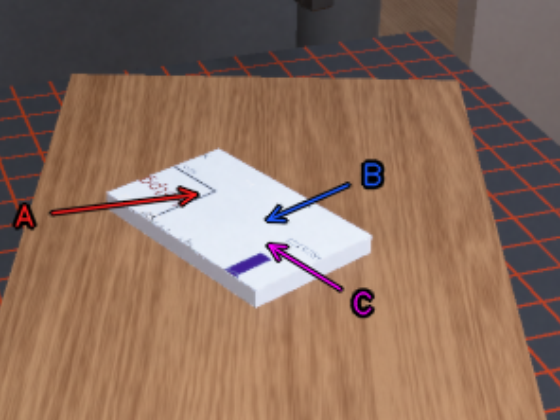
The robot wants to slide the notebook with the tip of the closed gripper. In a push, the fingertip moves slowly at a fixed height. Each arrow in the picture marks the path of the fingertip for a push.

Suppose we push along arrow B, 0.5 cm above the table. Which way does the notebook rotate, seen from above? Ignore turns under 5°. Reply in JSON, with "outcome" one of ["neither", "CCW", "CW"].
{"outcome": "CW"}
